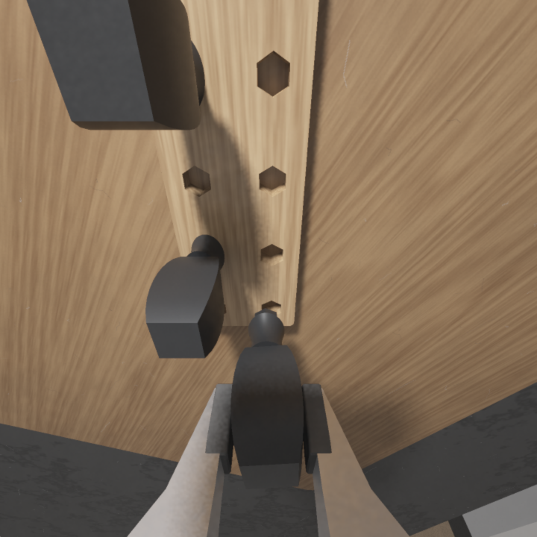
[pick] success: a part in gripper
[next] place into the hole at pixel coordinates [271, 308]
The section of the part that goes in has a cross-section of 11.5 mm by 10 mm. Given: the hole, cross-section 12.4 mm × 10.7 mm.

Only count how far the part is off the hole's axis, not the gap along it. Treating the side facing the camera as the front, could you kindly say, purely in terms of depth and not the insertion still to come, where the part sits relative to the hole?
In front of it
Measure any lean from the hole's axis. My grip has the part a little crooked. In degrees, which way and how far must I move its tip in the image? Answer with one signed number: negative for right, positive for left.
-2°
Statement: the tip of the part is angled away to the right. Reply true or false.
false
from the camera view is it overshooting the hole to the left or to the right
to the left
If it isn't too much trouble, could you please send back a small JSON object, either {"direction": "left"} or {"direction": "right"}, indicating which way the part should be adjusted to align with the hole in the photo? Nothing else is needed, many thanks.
{"direction": "right"}
